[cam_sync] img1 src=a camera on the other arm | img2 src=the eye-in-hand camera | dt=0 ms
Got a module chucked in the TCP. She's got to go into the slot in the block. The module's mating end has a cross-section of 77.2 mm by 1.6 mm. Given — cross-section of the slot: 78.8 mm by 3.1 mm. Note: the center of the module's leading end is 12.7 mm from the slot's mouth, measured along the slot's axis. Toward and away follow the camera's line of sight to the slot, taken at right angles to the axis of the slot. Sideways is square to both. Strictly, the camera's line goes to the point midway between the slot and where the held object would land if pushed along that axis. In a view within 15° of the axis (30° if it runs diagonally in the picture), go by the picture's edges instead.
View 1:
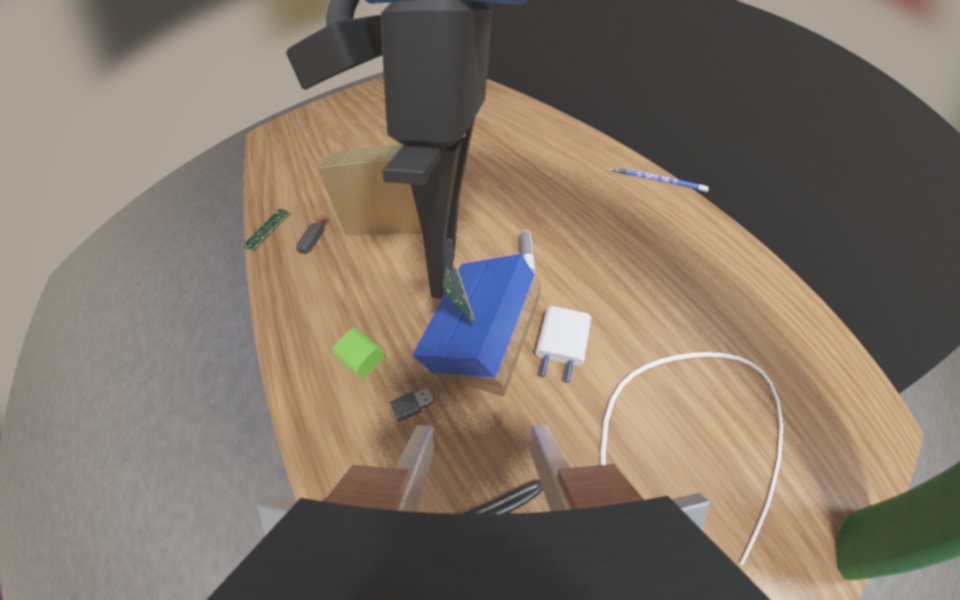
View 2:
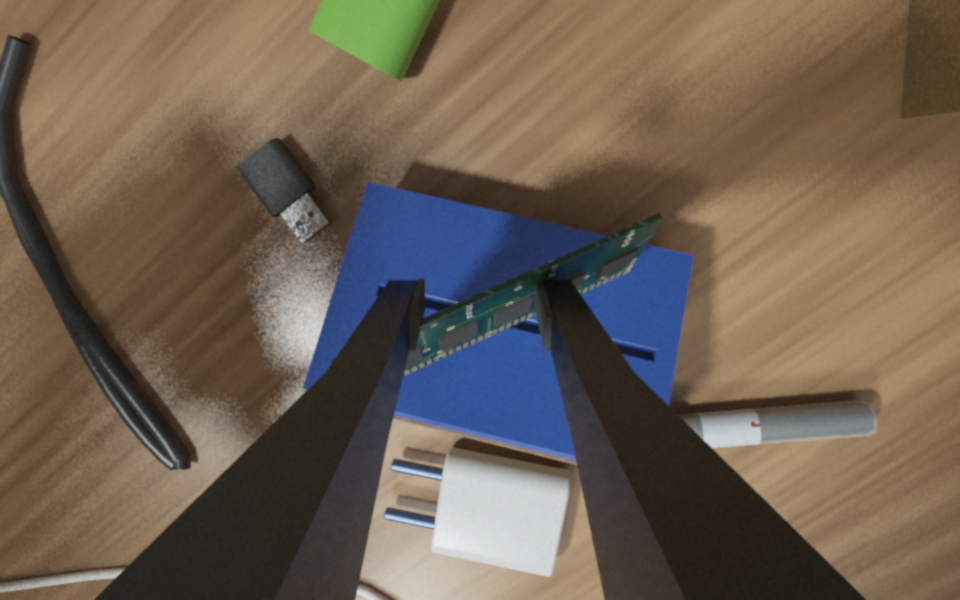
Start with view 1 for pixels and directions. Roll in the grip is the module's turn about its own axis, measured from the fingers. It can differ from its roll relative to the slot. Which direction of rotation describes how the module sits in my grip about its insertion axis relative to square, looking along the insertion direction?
Counterclockwise
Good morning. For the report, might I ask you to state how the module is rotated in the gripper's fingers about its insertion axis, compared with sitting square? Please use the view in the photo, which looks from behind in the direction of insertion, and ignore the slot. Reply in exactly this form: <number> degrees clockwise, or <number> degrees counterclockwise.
26 degrees counterclockwise
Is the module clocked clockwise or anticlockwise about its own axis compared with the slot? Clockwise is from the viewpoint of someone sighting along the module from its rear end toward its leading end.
anticlockwise
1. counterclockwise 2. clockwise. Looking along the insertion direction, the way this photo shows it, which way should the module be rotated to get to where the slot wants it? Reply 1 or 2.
2
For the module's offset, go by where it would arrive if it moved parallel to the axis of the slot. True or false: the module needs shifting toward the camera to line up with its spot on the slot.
False
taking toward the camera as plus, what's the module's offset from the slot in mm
+6.9 mm
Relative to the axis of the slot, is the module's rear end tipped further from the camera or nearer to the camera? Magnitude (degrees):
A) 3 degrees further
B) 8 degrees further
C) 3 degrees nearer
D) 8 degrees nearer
A
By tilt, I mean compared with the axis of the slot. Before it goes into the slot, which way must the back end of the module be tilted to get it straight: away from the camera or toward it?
The back end must be tilted 3° toward the camera.
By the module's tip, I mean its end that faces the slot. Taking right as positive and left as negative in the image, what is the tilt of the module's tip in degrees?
3°
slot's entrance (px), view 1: [469, 299]
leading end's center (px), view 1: [464, 291]
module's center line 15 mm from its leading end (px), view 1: [452, 278]
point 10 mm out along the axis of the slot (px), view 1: [462, 291]
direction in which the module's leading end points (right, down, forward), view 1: [0.57, 0.63, 0.54]
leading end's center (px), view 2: [497, 329]
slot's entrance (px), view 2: [514, 322]
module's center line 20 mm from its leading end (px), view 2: [501, 303]
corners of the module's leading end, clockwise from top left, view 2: [362, 388], [621, 269], [624, 274], [364, 394]
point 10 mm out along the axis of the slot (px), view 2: [517, 313]
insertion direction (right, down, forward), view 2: [0.00, 0.26, 0.97]
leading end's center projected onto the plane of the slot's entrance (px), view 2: [496, 339]
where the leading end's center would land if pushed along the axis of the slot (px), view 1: [473, 303]
